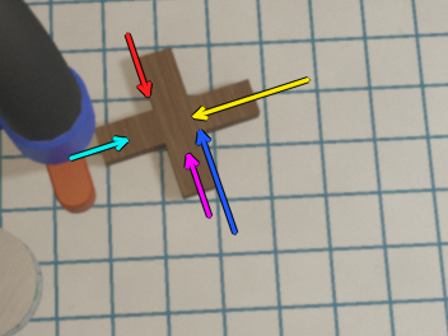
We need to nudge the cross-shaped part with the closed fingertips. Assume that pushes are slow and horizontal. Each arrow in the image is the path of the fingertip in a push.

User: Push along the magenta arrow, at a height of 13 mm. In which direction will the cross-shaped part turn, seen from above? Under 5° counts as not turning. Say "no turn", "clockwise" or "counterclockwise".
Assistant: no turn
